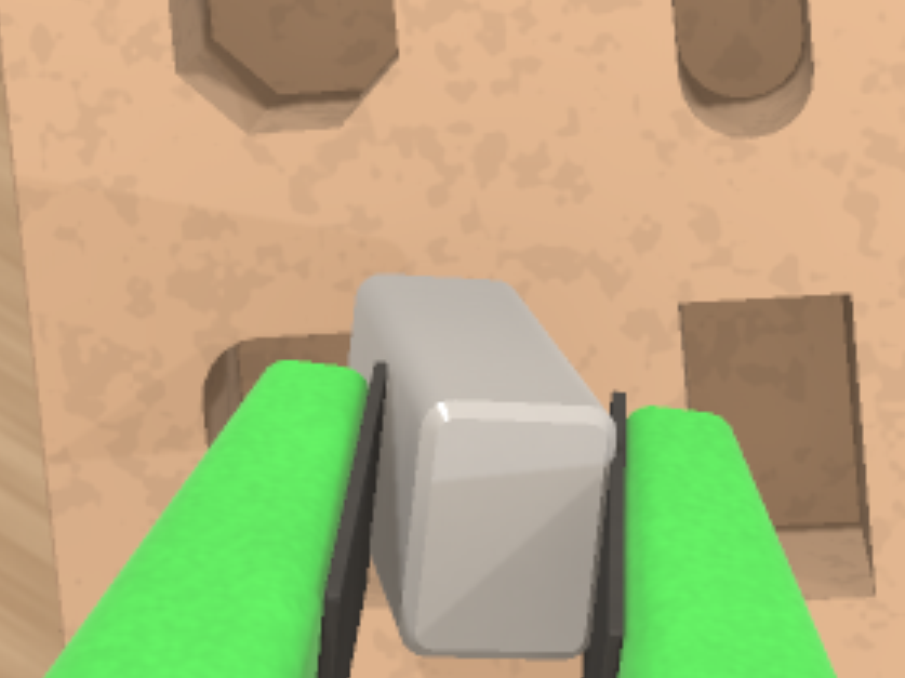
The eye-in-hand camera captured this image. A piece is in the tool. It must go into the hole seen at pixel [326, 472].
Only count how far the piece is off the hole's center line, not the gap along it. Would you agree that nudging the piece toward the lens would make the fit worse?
Yes
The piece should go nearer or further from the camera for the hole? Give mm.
Further, 12.2 mm.
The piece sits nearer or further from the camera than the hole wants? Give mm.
Nearer, 12.2 mm.
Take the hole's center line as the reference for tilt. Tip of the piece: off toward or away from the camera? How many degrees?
Away, 7°
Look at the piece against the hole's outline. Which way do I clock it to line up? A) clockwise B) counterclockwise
B
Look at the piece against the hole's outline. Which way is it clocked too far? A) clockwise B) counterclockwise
A
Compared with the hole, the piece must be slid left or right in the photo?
Left
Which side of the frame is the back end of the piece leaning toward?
Right
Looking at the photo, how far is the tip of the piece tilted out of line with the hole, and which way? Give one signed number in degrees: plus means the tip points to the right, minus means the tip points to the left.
-15°
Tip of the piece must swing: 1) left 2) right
2
